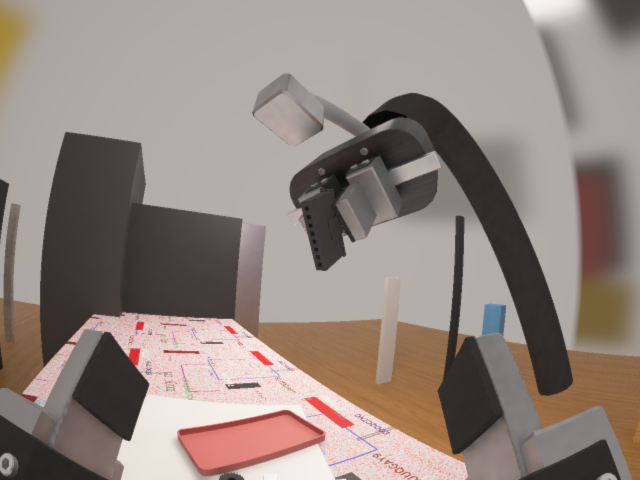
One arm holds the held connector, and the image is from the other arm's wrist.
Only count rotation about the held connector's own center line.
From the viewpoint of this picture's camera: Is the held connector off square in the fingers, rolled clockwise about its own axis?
yes

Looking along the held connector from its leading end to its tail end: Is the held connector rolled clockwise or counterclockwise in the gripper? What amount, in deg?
clockwise, 15°

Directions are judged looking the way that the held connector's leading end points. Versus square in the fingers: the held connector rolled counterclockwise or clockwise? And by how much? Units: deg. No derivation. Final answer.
counterclockwise, 15°

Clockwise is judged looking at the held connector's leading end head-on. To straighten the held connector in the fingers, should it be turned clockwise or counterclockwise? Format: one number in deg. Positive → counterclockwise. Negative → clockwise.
15
